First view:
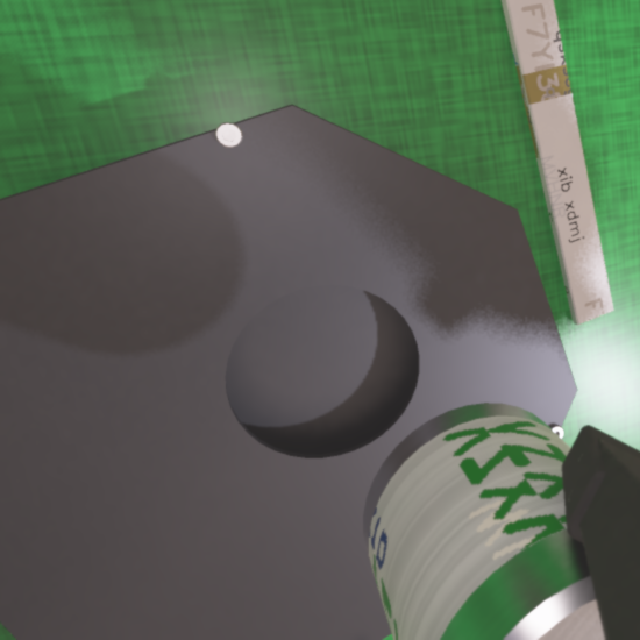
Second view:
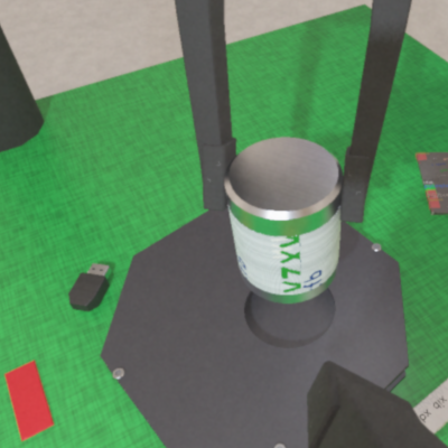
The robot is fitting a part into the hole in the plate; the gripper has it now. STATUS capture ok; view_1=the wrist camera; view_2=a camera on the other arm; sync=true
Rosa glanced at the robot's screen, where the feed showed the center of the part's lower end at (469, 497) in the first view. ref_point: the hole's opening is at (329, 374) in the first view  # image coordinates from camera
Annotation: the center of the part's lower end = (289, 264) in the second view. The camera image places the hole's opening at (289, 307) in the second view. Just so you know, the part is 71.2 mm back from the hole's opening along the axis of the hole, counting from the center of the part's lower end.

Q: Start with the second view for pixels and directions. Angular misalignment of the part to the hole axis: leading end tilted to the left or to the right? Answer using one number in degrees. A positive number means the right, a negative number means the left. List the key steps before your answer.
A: Leading end at (289, 264)
50 mm back along its center line: (284, 190)
If it were straight, that would be at (284, 190)
The difference has a component of 0.0 px to the right
At about 2.45 px/mm, that's 0.0 / 2.45 = 0.0 mm
Its back end leans asin(0.0 / 50) = 0° that way
Answer: 0
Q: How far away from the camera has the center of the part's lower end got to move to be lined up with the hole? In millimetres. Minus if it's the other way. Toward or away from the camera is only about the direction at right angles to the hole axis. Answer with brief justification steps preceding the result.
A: The second view: leading end at (289, 264), hole at (289, 307)
The first view: leading end at (469, 497), hole at (329, 374)
Let g be the gap along the axis, d the offset away from the second view's camera, and s the offset to the right in the second view
s ≈ 1.0 mm
In the second view it looks 20.3 mm out along the axis: 0.54 g + 0.84 d = 20.3
In the first view it looks 36.7 mm out along the axis: 0.38 g - 0.49 d - 0.78 s = 36.7
Solving: g = 71.0 mm, d = -21.5 mm
Answer: +21.5
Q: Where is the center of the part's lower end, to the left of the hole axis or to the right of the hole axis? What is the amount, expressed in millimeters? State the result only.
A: 1.0 mm right
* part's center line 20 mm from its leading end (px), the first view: (502, 550)
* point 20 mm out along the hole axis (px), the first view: (338, 399)
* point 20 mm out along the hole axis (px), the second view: (288, 288)
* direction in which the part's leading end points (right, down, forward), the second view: [0.00, 0.65, 0.76]
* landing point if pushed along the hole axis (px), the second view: (293, 338)
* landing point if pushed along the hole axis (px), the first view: (398, 381)
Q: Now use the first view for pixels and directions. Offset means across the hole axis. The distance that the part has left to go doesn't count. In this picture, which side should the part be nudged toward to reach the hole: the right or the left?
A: It should be nudged toward the left.
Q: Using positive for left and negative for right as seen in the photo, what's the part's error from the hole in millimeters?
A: -17.4 mm
